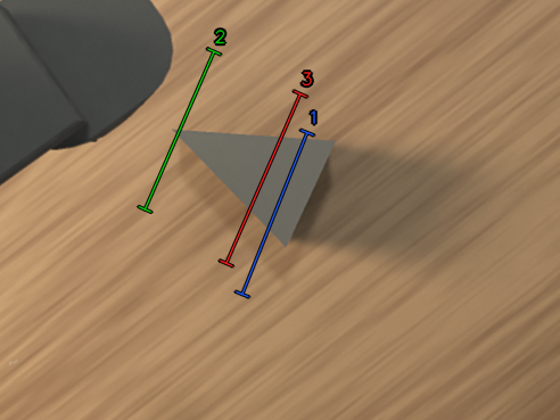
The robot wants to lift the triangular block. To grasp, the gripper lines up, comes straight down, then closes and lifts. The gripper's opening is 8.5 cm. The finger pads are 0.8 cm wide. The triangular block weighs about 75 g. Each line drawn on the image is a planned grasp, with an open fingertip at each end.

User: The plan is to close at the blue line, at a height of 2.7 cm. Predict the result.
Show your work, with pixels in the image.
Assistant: Open fingertips: [242, 294] and [307, 132]
Way in: clear.
The fingers overlap it by 1.5 cm from their tips.
Width at the pads: 5.1 cm
Once gripped, the pads press on it about 20° from head-on.
Weight: about 75 g
Center of mass: [264, 172], 1.2 cm horizontally from the middle of where it's gripped
The pads can hold that.
Answer: It's held firmly, and lifts cleanly.
